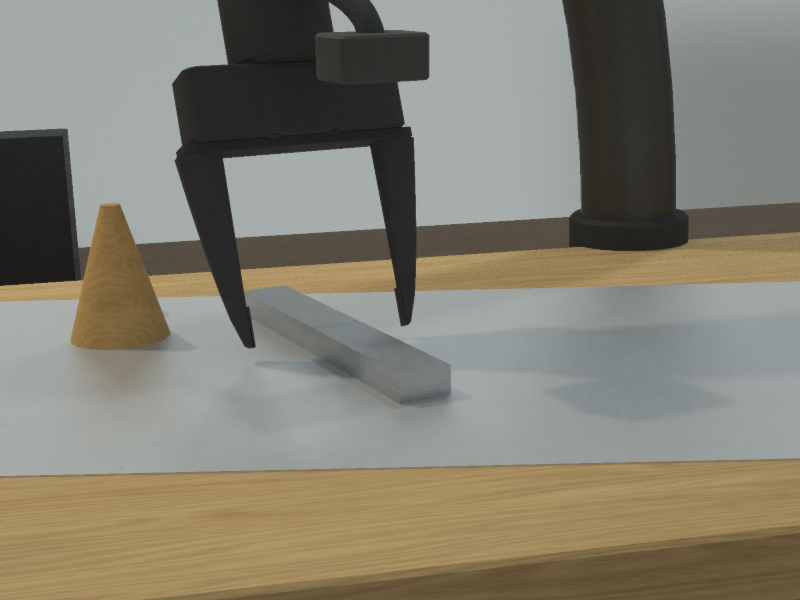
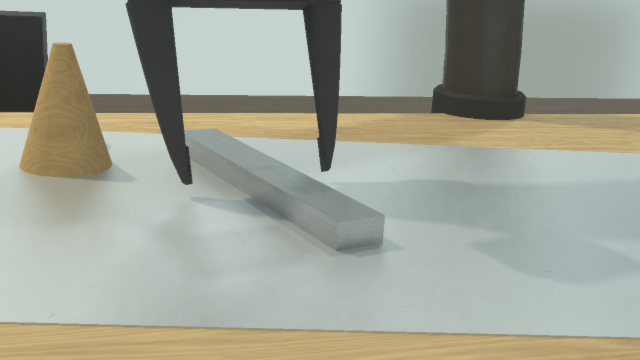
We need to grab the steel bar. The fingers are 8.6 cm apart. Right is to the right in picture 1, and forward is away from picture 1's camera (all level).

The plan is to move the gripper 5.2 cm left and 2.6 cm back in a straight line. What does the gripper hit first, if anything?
The steel bar
